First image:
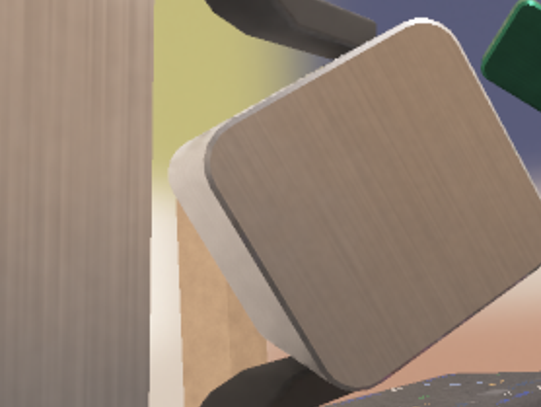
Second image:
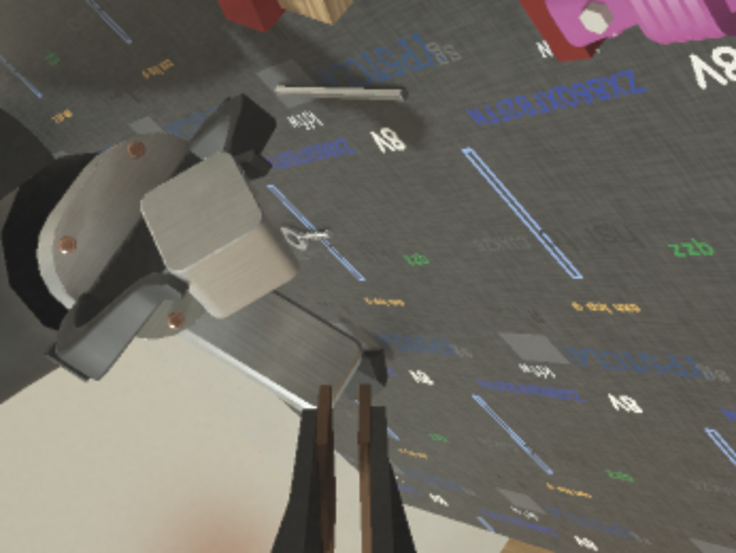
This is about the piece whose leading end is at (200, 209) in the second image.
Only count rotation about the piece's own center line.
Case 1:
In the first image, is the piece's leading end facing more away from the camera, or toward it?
Away

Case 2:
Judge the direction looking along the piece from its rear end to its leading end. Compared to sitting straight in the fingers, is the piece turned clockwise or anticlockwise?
Anticlockwise

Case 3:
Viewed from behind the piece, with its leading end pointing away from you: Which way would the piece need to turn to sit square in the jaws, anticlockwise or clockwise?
Clockwise
